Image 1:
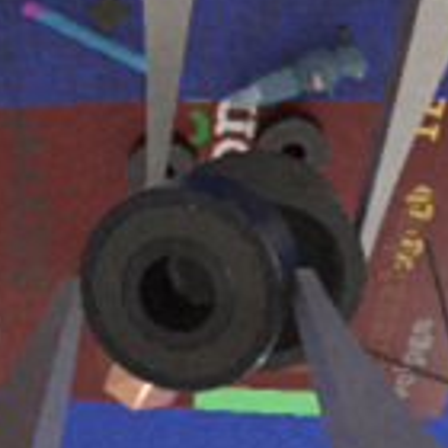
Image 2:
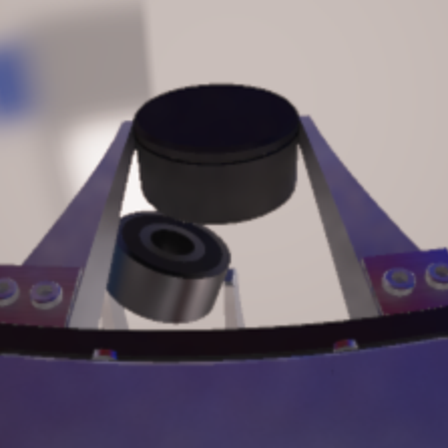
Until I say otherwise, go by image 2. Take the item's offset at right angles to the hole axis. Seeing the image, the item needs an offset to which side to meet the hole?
The right

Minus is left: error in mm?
-15.8 mm

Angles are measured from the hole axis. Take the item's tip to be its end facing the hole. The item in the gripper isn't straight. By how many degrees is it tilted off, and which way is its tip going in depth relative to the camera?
6°, tip away from the camera

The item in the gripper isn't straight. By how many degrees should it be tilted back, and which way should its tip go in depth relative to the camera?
6°, tip toward the camera

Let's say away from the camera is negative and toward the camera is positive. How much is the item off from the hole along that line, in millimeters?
+8.7 mm

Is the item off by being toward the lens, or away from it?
Toward the lens, 8.7 mm.

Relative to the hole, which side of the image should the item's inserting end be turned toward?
Left

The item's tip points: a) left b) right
b
